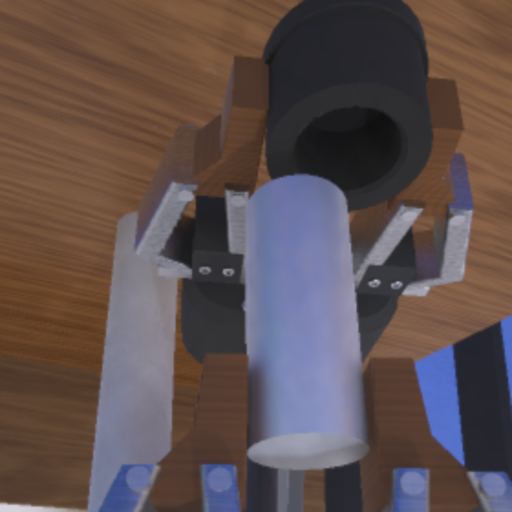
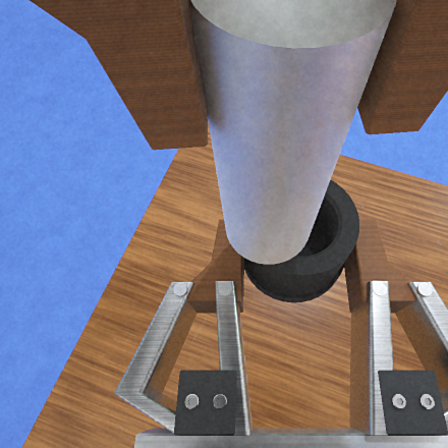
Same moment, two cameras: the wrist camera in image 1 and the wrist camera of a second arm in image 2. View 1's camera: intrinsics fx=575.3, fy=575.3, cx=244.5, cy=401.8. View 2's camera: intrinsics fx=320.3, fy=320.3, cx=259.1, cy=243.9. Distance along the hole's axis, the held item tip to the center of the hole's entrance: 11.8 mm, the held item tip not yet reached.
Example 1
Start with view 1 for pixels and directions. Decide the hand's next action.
Move the held item 13.6 mm to the right and 5.2 mm nearer to the camera. Then slide it straight in.
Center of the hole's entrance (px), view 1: [347, 156]
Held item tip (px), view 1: [295, 212]
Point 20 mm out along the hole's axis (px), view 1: [351, 219]
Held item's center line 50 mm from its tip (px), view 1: [304, 391]
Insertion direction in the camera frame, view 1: [0.02, -0.92, 0.38]
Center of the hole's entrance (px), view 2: [300, 218]
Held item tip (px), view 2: [267, 224]
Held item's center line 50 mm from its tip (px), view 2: [281, 81]
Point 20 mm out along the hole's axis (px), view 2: [308, 185]
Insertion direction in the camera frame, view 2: [0.00, 0.41, 0.91]
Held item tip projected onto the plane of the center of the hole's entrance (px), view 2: [267, 241]
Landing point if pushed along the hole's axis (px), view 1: [295, 176]
